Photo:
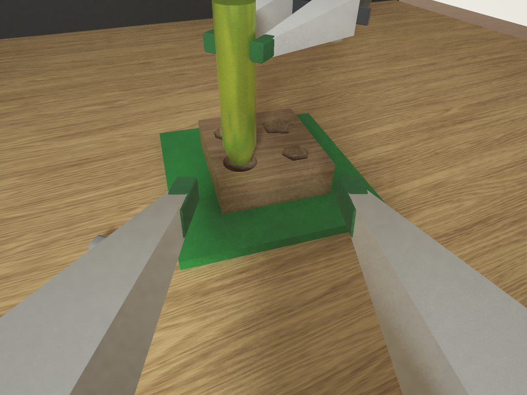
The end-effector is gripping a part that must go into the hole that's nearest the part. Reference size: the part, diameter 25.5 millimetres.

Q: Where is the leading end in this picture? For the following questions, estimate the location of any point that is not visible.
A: [240, 159]
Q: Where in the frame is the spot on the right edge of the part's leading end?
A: [250, 159]
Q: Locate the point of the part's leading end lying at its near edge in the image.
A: [240, 165]
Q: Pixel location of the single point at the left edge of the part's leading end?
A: [230, 160]
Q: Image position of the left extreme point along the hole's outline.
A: [223, 162]
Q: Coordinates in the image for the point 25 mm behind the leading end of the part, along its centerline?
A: [239, 131]
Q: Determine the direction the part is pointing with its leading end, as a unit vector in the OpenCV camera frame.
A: [-0.01, 0.76, 0.65]
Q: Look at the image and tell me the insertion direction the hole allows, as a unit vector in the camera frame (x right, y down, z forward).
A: [-0.01, 0.76, 0.65]
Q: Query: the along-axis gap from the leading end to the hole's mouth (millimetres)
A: 2
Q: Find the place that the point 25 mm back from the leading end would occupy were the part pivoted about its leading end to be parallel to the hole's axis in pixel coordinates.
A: [239, 131]
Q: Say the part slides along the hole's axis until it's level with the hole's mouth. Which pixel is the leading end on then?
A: [240, 161]
